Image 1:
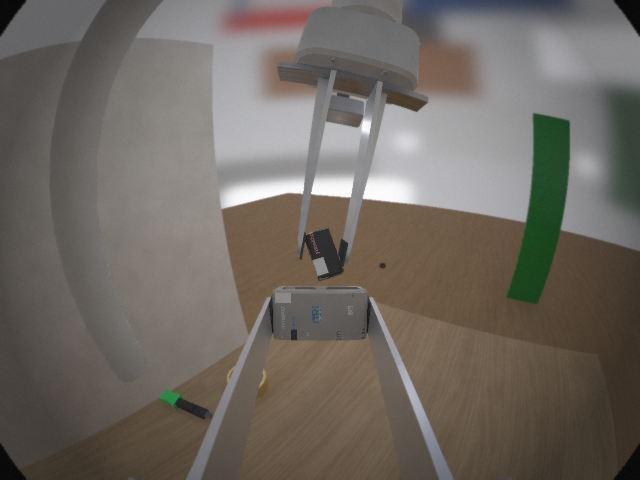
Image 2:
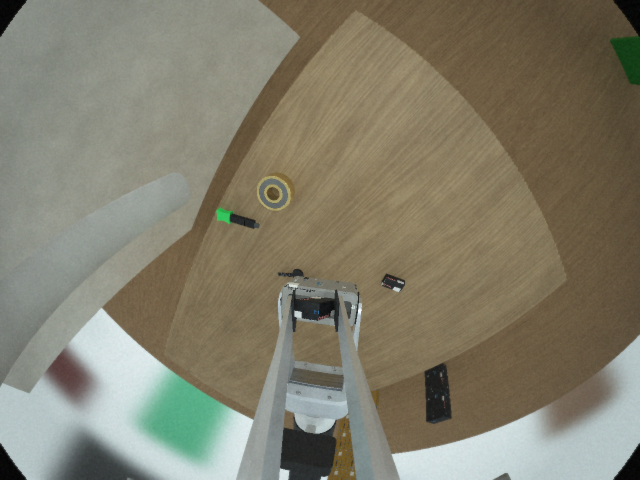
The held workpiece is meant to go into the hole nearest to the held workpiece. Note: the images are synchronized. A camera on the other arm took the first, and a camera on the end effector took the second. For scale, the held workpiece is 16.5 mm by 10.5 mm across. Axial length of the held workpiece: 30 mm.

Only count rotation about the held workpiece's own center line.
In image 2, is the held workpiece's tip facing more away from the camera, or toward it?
away
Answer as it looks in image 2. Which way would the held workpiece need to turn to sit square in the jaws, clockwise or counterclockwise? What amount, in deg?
6 degrees counterclockwise
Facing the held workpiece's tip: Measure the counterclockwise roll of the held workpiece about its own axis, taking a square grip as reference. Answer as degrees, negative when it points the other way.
6
